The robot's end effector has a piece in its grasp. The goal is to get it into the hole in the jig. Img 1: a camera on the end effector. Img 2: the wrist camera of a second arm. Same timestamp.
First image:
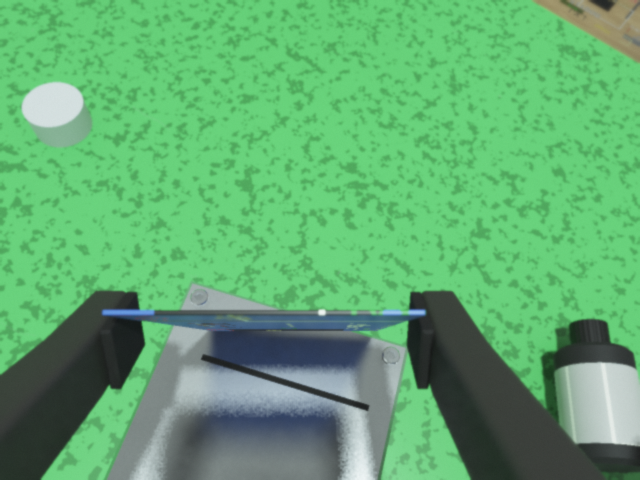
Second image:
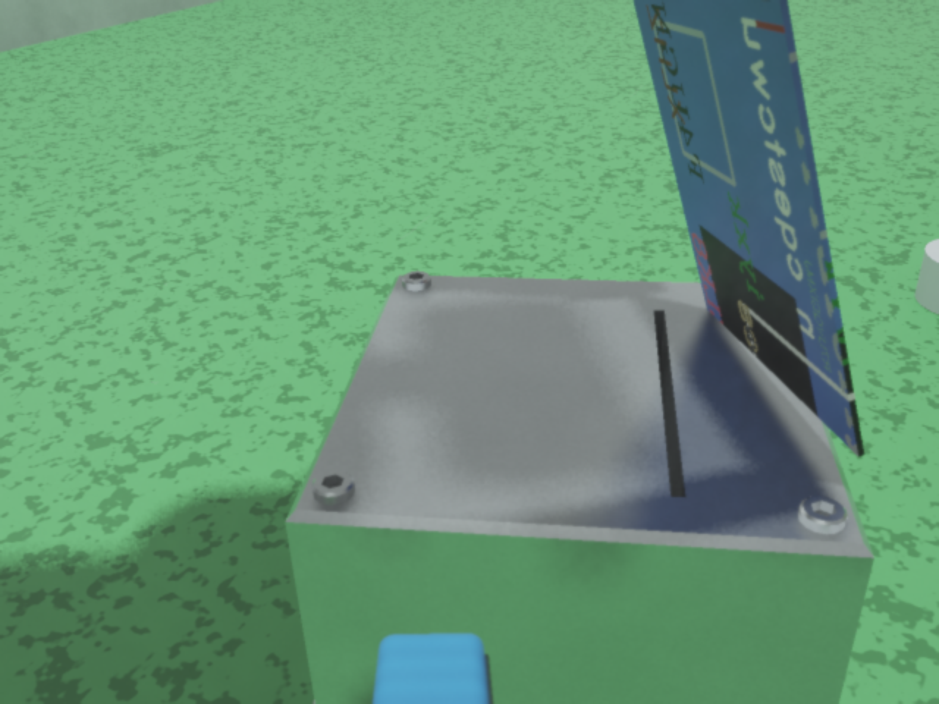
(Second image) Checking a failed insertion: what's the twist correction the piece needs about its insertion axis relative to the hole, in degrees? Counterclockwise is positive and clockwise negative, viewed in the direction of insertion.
-17°
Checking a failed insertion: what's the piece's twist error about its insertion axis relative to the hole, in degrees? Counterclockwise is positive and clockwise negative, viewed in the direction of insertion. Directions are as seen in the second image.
17°
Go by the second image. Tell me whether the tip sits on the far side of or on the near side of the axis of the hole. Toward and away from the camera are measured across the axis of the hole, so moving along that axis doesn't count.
Far side
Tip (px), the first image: (294, 329)
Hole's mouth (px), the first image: (284, 382)
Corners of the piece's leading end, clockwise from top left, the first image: (215, 328), (372, 328), (372, 330), (215, 330)
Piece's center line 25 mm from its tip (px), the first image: (288, 326)
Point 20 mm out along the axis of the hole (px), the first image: (286, 366)
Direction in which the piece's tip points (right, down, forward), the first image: [0.00, 0.19, 0.98]
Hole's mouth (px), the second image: (667, 388)
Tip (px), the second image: (773, 371)
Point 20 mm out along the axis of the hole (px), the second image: (677, 275)
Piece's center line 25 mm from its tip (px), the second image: (743, 229)
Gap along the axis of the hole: 2.8 mm
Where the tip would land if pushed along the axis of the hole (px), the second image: (770, 385)
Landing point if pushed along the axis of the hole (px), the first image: (293, 332)
